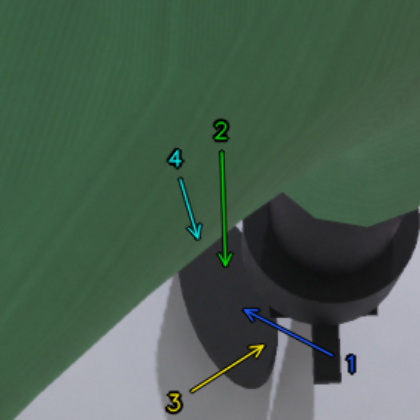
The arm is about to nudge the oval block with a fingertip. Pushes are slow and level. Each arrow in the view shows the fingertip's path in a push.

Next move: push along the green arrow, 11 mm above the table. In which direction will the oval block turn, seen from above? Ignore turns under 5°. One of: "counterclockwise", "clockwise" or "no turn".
counterclockwise
